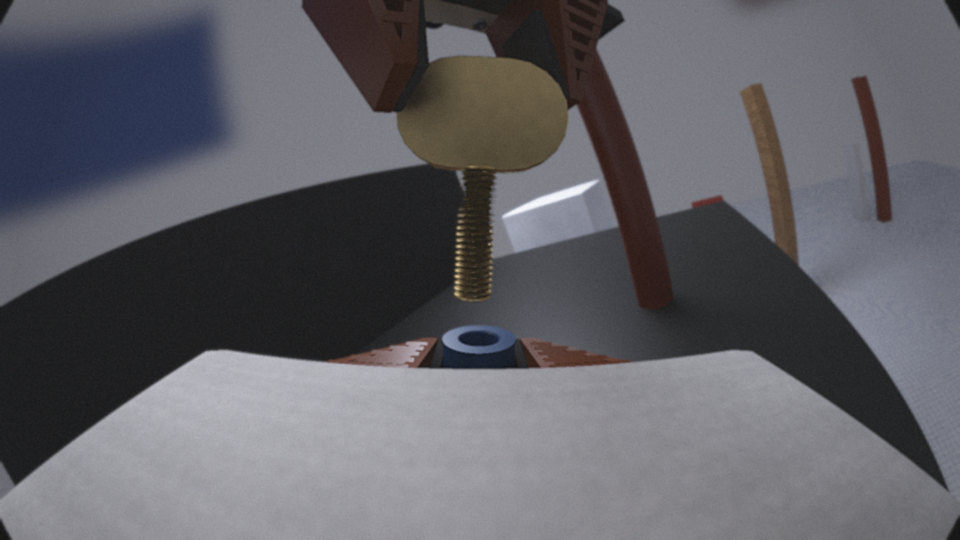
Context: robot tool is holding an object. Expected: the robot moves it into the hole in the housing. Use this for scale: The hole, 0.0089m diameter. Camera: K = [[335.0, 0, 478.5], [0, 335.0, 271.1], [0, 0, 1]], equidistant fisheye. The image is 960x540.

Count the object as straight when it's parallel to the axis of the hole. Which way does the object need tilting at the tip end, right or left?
Right
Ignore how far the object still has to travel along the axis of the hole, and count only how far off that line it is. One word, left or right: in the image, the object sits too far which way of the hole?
left
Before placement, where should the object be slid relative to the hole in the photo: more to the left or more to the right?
It should be slid more to the right.
